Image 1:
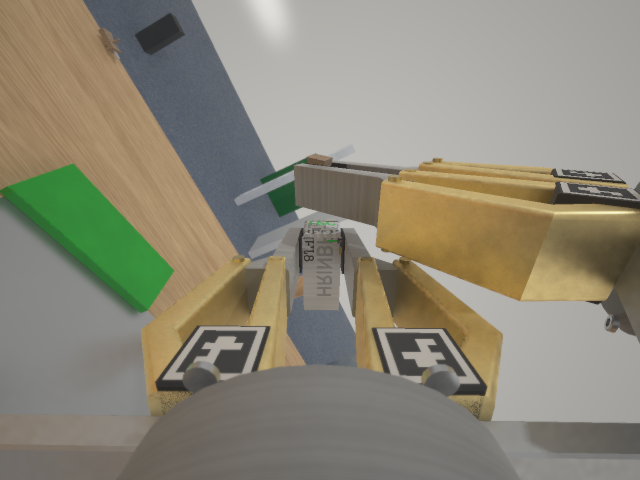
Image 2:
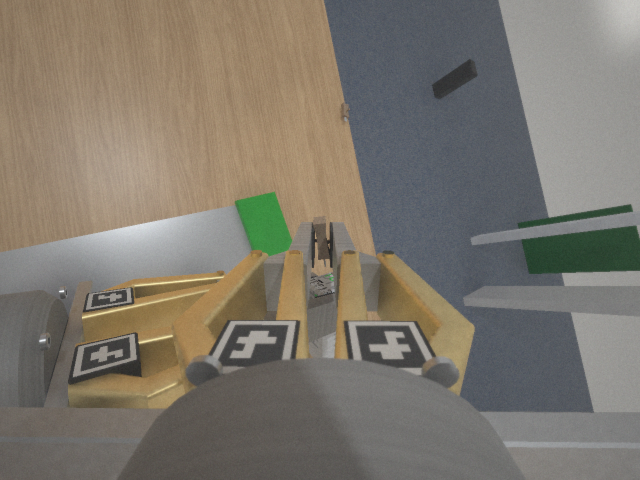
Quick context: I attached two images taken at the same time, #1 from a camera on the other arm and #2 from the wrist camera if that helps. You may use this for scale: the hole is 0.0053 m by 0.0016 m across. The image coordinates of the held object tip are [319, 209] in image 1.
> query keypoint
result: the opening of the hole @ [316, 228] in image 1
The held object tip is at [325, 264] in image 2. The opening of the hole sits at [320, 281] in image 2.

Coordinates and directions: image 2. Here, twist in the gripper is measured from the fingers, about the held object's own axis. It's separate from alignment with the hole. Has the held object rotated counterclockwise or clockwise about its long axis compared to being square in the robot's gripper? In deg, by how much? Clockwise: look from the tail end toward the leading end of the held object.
Can't tell exactly from this view: somewhere between 6 deg clockwise and 30 deg counterclockwise. I'd look again from closer, or from another side.
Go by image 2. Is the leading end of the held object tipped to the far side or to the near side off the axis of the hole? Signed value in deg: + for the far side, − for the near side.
5
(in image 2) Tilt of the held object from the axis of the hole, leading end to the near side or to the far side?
Far side
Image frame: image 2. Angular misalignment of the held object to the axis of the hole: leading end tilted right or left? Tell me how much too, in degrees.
Right, 7 deg
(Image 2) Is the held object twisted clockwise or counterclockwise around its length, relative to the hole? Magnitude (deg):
Can't tell exactly from this view: somewhere between 69 deg clockwise and 32 deg clockwise. I'd look again from closer, or from another side.
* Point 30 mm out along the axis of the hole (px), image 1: [316, 177]
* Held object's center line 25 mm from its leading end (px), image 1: [319, 166]
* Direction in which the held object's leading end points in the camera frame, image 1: [0.00, 0.83, 0.56]
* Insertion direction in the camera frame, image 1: [-0.01, 0.91, 0.42]
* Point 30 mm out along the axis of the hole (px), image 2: [320, 236]
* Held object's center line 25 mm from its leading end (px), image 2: [320, 228]
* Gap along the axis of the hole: 11 mm
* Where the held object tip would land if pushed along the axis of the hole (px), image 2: [325, 281]
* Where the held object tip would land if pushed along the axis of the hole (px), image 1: [319, 227]
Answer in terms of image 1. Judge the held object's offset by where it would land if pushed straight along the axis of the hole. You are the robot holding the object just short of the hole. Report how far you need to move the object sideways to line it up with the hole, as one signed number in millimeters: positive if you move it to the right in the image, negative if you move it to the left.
-2 mm
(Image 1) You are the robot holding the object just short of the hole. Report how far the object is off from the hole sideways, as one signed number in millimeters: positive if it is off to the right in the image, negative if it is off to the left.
+2 mm
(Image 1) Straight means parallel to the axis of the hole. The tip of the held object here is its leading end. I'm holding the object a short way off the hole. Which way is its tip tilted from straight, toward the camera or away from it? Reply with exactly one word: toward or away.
away
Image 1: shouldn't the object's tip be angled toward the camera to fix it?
yes
